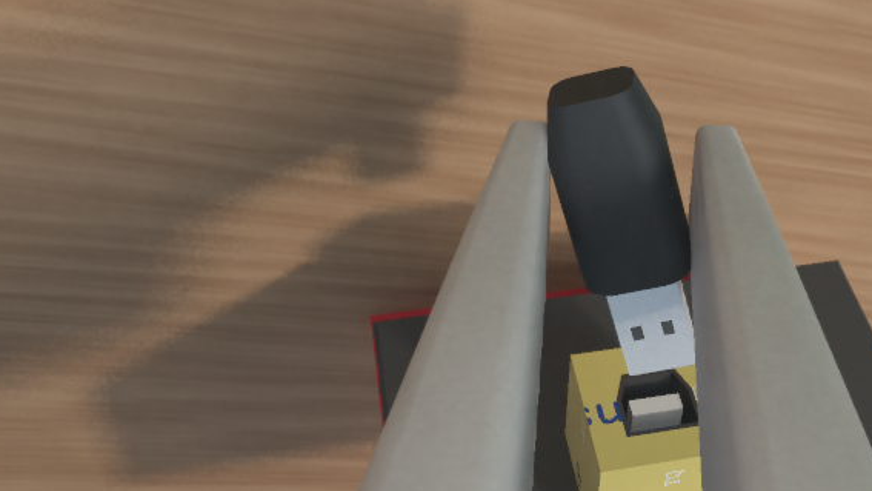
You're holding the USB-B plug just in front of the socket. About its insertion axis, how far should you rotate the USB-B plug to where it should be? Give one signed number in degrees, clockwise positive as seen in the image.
-14.0°
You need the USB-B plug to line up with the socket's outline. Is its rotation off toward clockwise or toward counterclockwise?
It's off toward clockwise.
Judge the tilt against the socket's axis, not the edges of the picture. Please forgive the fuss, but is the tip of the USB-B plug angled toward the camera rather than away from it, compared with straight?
Yes
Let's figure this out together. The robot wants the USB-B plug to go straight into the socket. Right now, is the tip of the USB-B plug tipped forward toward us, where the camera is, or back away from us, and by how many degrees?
Forward toward us, 16.1 degrees.
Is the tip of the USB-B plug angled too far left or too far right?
Too far right
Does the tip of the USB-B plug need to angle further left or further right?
Further left
